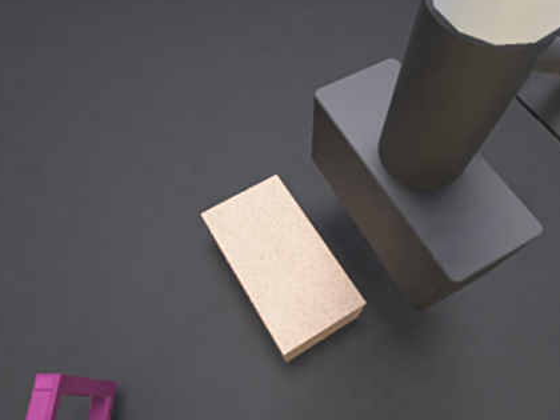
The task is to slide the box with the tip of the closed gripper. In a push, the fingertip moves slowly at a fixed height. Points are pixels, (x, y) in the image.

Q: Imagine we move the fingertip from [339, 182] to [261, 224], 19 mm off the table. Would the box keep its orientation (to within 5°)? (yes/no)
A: no
